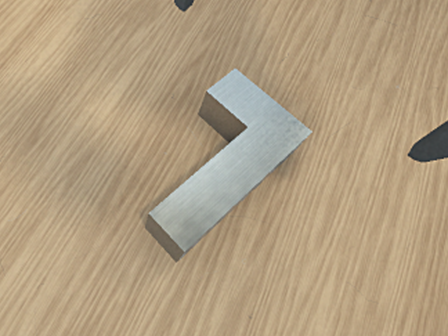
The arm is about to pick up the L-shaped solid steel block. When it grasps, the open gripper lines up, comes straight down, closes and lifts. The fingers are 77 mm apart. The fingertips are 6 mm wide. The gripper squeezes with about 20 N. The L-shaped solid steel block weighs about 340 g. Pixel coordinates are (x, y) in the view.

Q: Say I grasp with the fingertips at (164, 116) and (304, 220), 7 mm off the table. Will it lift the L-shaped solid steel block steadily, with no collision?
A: Yes.
